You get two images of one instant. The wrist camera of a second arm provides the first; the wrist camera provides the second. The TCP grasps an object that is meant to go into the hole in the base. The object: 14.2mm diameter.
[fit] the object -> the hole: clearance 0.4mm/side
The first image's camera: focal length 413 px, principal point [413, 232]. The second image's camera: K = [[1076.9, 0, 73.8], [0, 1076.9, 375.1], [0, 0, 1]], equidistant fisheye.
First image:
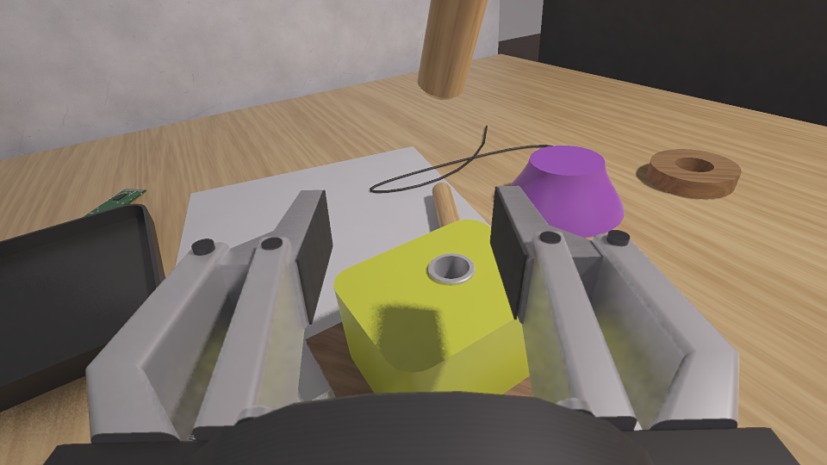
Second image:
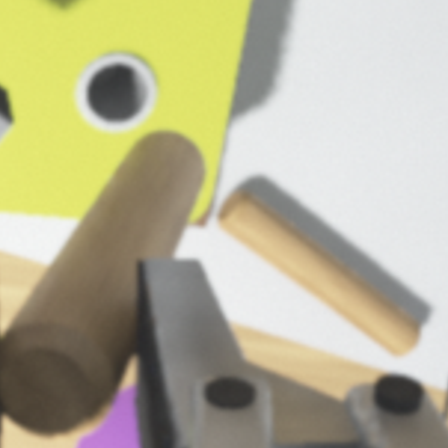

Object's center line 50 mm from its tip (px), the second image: [107, 276]
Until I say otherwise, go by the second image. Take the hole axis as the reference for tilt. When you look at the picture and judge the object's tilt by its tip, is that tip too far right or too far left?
The tip is too far right.
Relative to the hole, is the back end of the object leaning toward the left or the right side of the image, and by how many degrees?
Toward the left side, 21 degrees
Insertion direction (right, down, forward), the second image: [-0.13, -0.48, 0.87]
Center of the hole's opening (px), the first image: [451, 266]
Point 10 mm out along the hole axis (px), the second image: [124, 103]
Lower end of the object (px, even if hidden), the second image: [167, 165]
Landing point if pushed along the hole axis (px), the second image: [102, 69]
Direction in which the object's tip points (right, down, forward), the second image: [0.23, -0.46, 0.86]
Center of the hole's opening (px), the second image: [117, 93]
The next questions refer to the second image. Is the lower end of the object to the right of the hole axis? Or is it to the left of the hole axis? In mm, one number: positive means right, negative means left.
-4
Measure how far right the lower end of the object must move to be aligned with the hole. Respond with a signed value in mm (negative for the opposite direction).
4
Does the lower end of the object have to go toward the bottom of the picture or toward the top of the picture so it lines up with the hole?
Down
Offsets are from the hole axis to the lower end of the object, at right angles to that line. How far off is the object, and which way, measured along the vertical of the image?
6 mm toward the top
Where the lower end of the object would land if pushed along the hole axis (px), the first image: [447, 277]
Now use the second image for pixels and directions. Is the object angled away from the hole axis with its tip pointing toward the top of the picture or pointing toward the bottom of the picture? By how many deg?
Down, 1 degree
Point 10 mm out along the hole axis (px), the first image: [450, 247]
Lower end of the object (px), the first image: [439, 90]
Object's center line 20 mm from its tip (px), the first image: [454, 22]
